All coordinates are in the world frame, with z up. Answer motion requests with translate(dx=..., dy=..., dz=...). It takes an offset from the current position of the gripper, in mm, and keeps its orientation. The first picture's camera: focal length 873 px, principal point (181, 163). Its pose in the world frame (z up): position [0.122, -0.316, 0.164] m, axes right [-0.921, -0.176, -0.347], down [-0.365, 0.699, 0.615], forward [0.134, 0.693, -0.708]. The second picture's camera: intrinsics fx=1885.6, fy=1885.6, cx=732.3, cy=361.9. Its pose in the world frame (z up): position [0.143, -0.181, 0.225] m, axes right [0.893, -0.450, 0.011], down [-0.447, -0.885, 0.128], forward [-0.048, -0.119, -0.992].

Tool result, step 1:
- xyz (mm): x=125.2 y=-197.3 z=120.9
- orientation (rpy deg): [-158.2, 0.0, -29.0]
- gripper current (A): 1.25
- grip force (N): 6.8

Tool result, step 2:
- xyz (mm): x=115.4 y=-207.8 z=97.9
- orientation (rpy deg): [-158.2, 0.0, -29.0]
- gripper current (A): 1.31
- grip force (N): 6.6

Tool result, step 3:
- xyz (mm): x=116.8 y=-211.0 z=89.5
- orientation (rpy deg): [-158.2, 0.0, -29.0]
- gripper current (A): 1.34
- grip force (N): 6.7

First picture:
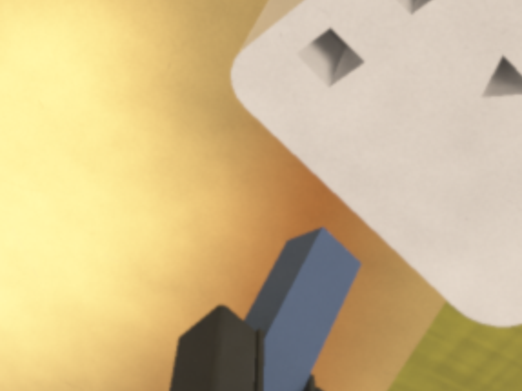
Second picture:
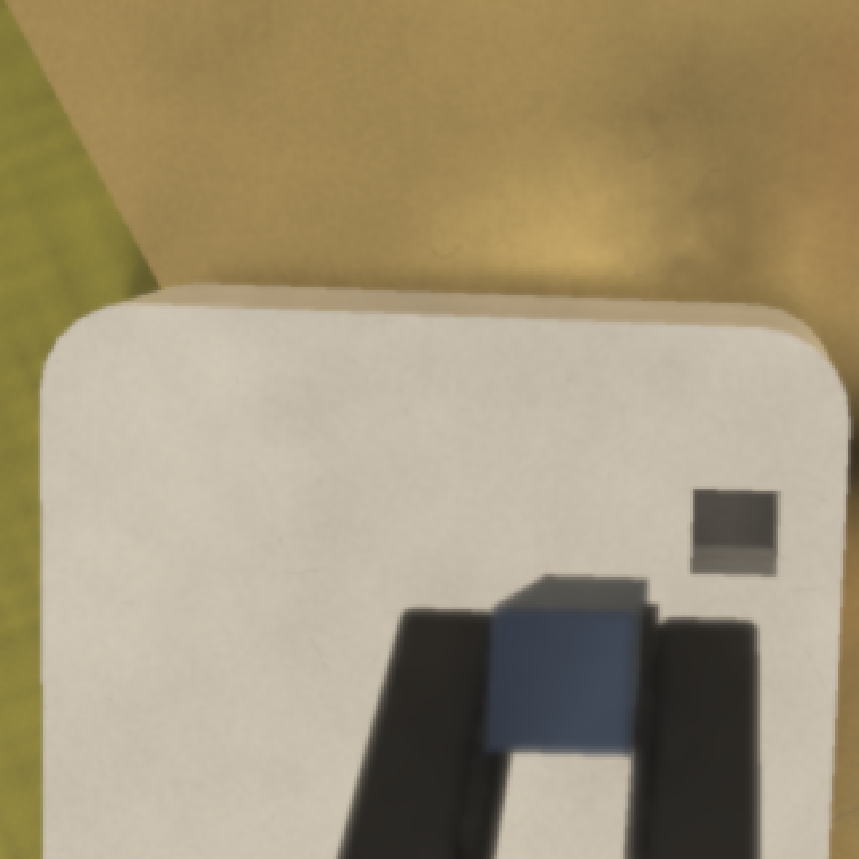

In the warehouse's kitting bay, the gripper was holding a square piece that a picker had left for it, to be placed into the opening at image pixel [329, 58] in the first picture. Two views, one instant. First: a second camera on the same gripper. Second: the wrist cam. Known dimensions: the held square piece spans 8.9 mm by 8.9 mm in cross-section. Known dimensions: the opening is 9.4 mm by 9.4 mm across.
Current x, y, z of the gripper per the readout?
x=116.8 y=-211.0 z=89.5
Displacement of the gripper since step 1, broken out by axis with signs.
x=-8.4 y=-13.7 z=-31.4
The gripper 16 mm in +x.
translate(dx=16.0, dy=0.0, dz=0.0)
